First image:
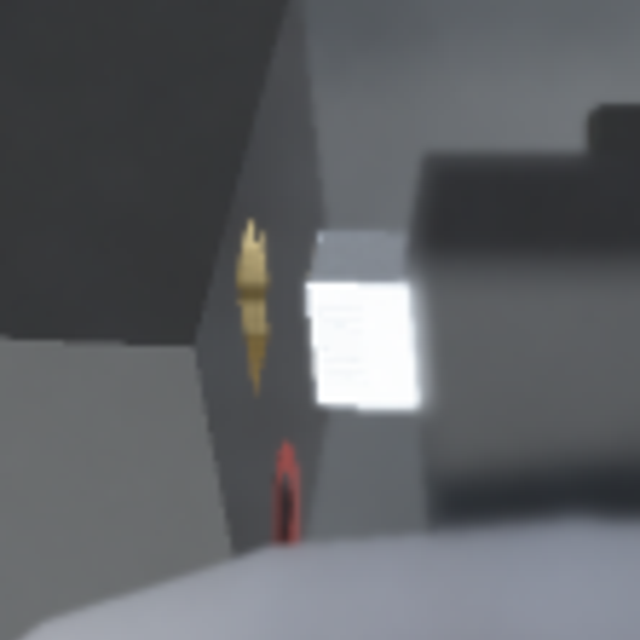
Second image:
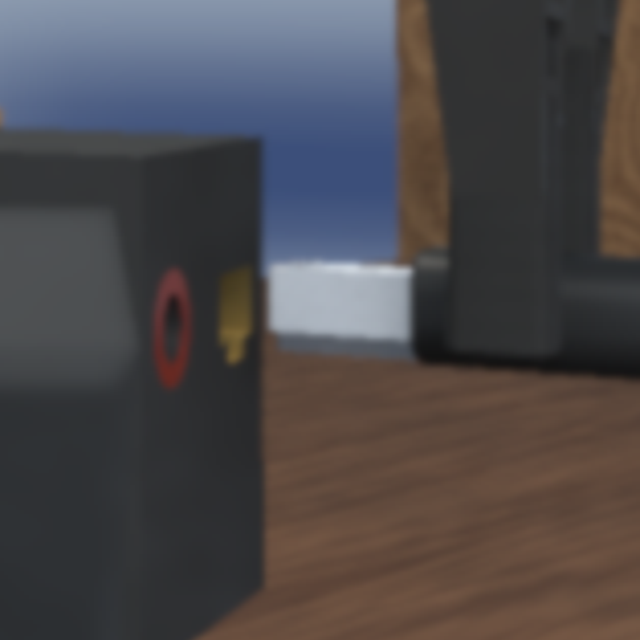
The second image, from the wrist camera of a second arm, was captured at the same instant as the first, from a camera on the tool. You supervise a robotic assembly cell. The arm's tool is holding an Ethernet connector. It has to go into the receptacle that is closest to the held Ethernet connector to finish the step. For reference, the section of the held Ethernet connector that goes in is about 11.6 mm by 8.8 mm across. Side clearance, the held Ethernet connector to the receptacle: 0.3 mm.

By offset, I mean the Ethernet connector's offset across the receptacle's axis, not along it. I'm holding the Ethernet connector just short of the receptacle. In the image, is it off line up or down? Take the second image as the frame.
up
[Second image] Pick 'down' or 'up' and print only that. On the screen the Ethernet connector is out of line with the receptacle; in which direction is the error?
up
